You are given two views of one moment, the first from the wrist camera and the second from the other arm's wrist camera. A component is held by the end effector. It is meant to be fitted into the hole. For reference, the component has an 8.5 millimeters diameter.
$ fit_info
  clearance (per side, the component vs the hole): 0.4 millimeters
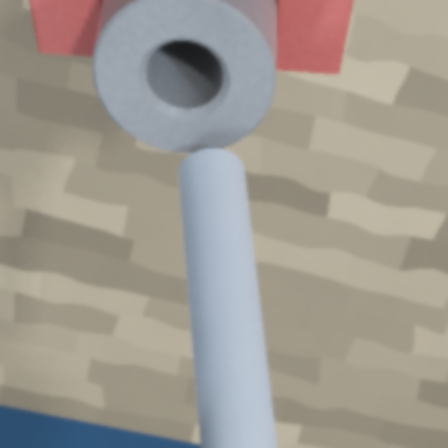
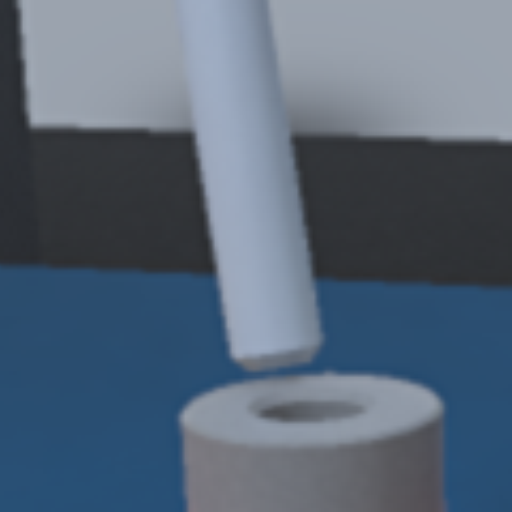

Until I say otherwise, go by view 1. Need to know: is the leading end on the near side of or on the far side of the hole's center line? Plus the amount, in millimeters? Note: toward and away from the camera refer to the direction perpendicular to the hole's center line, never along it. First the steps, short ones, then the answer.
View 1: leading end at (210, 163), hole at (184, 79)
View 2: leading end at (279, 365), hole at (312, 404)
Let g be the gap along the axis, d the offset away from view 1's camera, and s the offset to the right in view 1
s ≈ 4.1 mm
In view 1 it looks 9.8 mm out along the axis: 0.56 g + 0.83 d - 0.02 s = 9.8
In view 2 it looks 3.7 mm out along the axis: 0.97 g + 0.26 d + 0.03 s = 3.7
Solving: g = 0.6 mm, d = 11.5 mm
Final answer: Far side, 11.5 mm
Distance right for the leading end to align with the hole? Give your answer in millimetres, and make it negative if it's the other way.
-4.1
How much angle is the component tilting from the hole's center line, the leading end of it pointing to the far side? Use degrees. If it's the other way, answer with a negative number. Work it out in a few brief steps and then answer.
If it were straight, the component would be seen about 38° from end-on
It's seen about 47° from end-on
Its tail end leans 47 - 38 = 9° to the far side, so its leading end points to the near side
Final answer: -9
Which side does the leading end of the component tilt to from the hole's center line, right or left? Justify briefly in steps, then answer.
Leading end at (210, 163)
30 mm back along its center line: (229, 357)
If it were straight, that would be at (198, 329)
The difference has a component of 34.2 px right
At about 8.68 px/mm, that's 34.2 / 8.68 = 3.9 mm
Its tail end leans asin(3.9 / 30) = 7° that way, so its leading end points left
Final answer: Left
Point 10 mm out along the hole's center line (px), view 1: (179, 129)
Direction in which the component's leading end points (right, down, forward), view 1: [-0.11, -0.88, 0.45]
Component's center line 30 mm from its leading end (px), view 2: (228, 43)
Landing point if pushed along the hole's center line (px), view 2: (280, 373)
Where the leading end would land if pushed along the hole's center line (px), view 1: (210, 159)
